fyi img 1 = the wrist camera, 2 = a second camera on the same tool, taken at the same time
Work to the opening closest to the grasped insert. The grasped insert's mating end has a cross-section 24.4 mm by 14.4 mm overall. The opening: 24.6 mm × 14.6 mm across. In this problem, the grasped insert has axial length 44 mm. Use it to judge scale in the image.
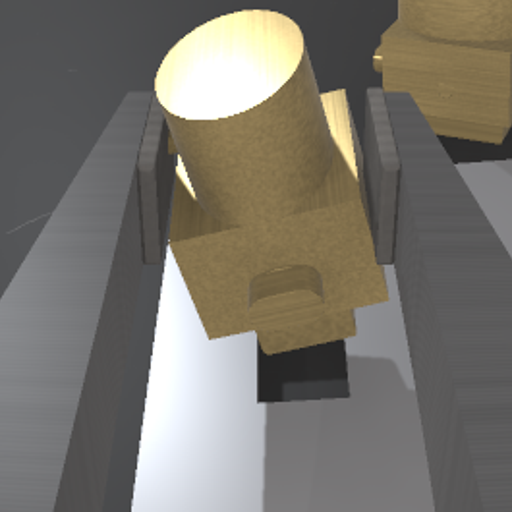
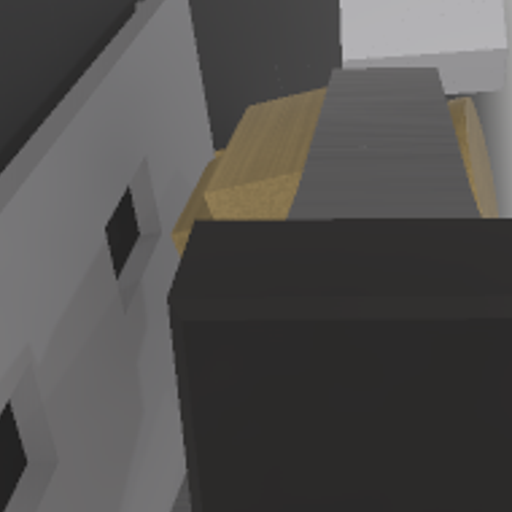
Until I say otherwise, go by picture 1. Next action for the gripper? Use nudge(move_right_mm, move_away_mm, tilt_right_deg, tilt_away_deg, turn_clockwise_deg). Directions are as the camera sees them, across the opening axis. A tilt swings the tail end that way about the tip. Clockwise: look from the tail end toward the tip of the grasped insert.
nudge(-1.8, -0.7, 11, 3, 0)
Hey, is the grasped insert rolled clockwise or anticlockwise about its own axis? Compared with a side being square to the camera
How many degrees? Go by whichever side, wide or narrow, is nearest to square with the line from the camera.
clockwise, 10°
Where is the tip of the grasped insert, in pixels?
(308, 296)
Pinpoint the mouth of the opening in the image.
(301, 350)
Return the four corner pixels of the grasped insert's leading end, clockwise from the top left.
(266, 261), (345, 243), (355, 335), (267, 354)
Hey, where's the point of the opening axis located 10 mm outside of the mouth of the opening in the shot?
(297, 302)
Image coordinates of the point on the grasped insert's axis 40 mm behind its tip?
(237, 84)
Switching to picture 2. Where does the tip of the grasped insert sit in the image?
(205, 234)
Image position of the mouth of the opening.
(135, 230)
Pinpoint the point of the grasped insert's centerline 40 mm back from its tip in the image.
(456, 178)
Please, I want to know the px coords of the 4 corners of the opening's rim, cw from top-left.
(146, 154), (162, 232), (124, 315), (104, 228)
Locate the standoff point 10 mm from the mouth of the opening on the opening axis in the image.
(199, 226)
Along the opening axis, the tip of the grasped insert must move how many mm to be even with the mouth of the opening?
10.5 mm
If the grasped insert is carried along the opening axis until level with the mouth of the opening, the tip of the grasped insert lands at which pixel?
(139, 238)
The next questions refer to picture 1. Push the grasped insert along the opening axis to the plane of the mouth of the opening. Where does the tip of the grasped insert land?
(312, 347)
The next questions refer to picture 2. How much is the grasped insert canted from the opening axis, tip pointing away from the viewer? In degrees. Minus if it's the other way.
8
